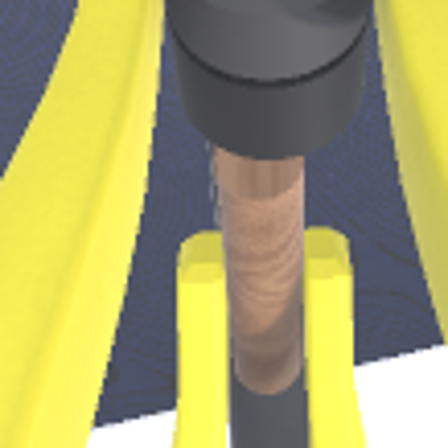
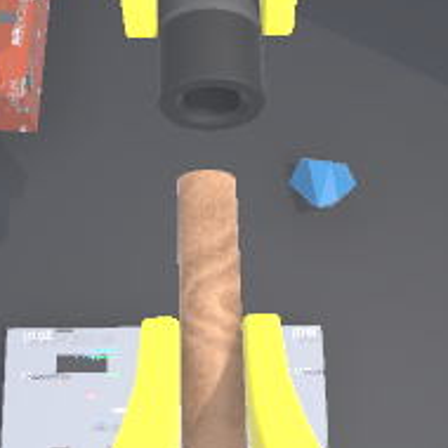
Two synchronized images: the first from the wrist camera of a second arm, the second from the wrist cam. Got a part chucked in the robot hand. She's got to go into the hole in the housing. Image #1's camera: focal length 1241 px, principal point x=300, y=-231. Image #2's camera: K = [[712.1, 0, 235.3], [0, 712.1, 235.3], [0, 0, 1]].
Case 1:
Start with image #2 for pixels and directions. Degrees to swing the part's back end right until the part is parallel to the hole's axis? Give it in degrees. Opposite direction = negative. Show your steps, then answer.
Tip at x=206, y=181
50 mm back along its center line: x=214, y=433
If it were straight, that would be at x=214, y=433
The difference has a component of 0.0 px right
At about 5.48 px/mm, that's 0.0 / 5.48 = 0.0 mm
Its back end leans asin(0.0 / 50) = 0° that way
=> 0

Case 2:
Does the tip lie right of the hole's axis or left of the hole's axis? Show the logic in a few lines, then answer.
Tip at x=206, y=181, hole at x=212, y=106
Gap along the axis ≈ 18.3 mm
Pushed straight in, it lands at x=203, y=103
Its miss has a component of 8.2 px left
Scale that way ≈ 4.66 px/mm
Offset = 8.2 / 4.66 = 1.8 mm
=> Left

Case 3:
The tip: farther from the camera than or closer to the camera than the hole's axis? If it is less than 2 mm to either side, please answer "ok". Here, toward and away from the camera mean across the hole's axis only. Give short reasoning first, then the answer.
Image #2: tip at x=206, y=181, hole at x=212, y=106
Image #1: tip at x=259, y=157, hole at x=270, y=74
Let g be the gap along the axis, d the offset away from image #2's camera, and s the offset to the right in image #2
s ≈ -1.8 mm
In image #2 it looks 15.2 mm out along the axis: 0.87 g + 0.49 d = 15.2
In image #1 it looks 10.7 mm out along the axis: 0.52 g - 0.86 d + 0.01 s = 10.7
Solving: g = 18.3 mm, d = -1.4 mm
=> ok
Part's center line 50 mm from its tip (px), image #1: x=265, y=307
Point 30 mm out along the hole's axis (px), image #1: x=273, y=187
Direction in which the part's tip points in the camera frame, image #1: [0.00, -0.70, -0.71]
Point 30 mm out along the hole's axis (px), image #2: x=216, y=238
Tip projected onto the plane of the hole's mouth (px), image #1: x=256, y=85
